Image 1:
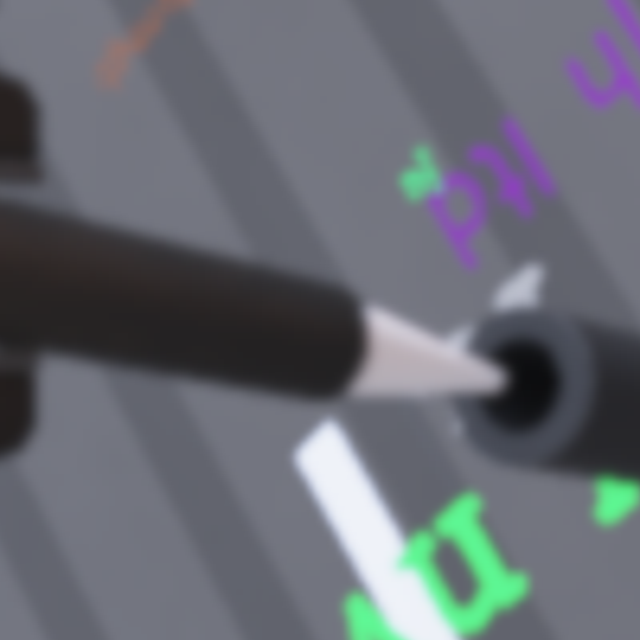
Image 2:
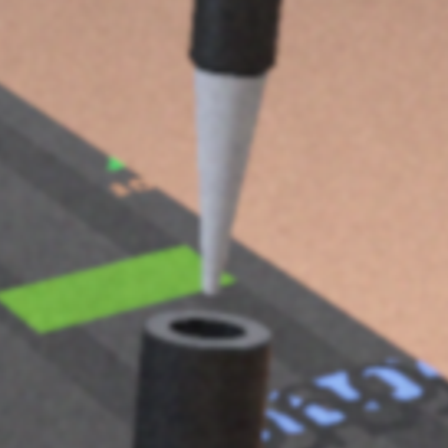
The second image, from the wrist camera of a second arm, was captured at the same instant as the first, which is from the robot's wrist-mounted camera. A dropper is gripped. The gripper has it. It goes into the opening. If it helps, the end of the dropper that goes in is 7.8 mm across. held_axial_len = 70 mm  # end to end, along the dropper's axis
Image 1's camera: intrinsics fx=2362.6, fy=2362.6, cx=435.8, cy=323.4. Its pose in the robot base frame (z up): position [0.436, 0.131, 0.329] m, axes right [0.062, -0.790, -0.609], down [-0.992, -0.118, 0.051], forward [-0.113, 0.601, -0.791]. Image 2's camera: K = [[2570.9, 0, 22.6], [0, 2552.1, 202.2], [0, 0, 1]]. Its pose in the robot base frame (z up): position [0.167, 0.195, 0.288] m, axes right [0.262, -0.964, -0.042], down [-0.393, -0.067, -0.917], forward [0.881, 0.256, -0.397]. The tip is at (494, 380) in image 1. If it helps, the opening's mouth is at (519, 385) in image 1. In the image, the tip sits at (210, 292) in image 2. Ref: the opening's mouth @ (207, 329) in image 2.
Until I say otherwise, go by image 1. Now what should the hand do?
It's lined up and straight, so guide it straight in.
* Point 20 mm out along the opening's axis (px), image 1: (388, 357)
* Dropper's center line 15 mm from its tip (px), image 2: (223, 155)
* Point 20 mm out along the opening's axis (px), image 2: (222, 147)
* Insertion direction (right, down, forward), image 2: [-0.06, 0.97, 0.24]
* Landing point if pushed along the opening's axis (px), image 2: (207, 329)
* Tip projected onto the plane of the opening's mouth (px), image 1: (519, 385)
